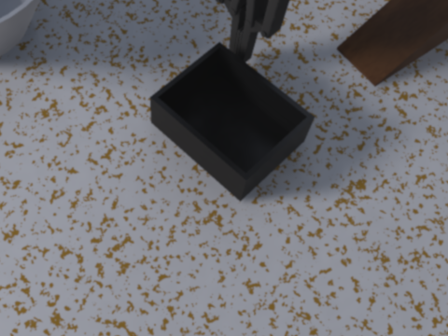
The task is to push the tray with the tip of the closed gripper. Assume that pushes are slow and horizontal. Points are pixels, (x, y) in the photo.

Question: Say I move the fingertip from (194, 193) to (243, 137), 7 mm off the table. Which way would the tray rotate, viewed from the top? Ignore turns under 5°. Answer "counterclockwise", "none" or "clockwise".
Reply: counterclockwise
